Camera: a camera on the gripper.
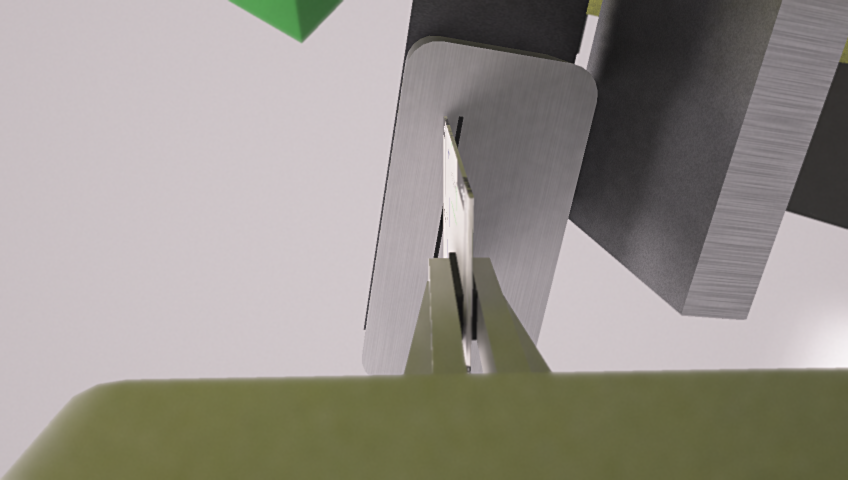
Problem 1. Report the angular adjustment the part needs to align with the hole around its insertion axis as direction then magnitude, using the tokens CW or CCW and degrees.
CW 10
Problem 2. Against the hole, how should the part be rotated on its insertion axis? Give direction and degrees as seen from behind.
Clockwise 10°
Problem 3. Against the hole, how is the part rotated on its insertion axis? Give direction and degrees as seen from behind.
Anticlockwise 10°
